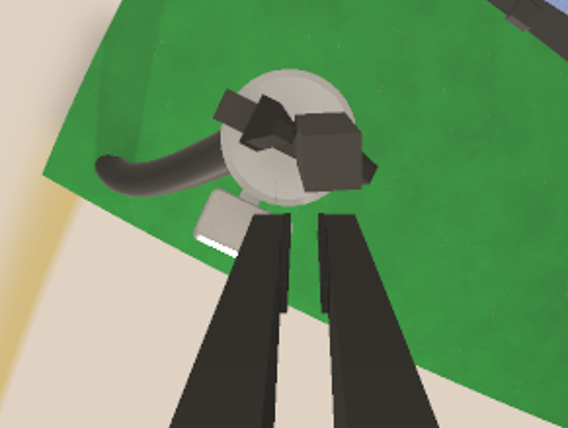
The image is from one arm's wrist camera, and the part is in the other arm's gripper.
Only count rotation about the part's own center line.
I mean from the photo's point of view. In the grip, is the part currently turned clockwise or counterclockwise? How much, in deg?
30° counterclockwise
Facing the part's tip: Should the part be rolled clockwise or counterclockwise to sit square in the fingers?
Clockwise
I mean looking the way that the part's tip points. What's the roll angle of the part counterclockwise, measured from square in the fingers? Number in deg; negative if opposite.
-30
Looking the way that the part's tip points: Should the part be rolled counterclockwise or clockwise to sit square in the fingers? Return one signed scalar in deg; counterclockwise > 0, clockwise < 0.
30
